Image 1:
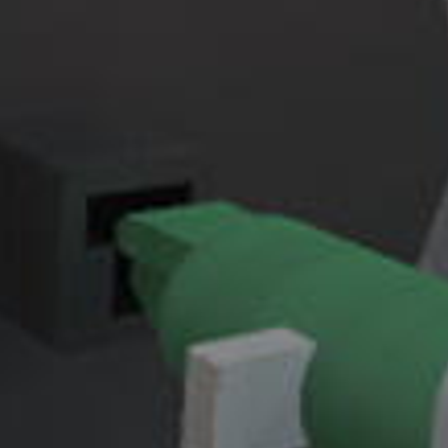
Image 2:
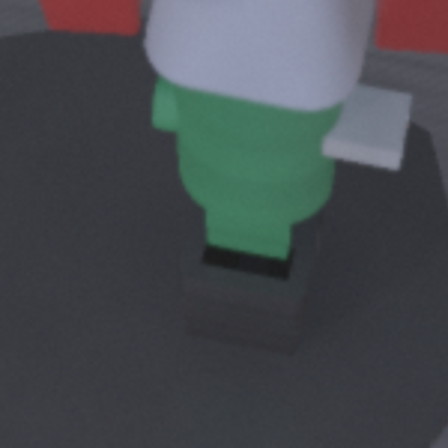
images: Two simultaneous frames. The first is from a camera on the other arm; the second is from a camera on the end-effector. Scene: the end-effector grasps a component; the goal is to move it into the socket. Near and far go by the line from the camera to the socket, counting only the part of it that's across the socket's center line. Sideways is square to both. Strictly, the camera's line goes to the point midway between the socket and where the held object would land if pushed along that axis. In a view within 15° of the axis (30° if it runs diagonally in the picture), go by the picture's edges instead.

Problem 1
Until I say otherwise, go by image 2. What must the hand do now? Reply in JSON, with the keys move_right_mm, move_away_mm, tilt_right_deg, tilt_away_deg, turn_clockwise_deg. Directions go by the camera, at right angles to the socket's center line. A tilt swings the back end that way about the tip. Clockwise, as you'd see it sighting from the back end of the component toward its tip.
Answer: {"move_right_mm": -0.1, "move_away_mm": 0.3, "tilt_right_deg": 0, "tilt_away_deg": 0, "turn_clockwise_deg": 0}
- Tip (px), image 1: x=142, y=250
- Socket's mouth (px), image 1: x=137, y=251
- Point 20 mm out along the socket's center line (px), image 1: x=332, y=348
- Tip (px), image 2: x=253, y=232
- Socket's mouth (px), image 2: x=253, y=233
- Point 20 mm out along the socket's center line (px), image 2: x=257, y=125
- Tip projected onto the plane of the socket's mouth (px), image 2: x=253, y=235
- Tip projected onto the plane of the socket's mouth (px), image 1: x=136, y=247

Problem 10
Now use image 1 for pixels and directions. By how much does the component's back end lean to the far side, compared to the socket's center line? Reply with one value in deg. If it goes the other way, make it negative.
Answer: 0
